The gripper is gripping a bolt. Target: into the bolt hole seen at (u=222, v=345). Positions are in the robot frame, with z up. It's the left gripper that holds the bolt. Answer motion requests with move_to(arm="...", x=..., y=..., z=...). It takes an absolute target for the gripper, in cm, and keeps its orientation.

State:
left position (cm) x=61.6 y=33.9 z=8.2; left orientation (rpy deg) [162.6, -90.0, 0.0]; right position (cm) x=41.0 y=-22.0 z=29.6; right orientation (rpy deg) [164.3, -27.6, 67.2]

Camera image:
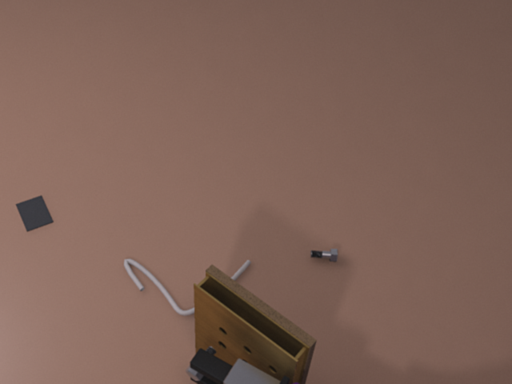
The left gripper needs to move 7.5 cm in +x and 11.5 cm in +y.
move_to(arm="left", x=69.1, y=45.4, z=8.2)
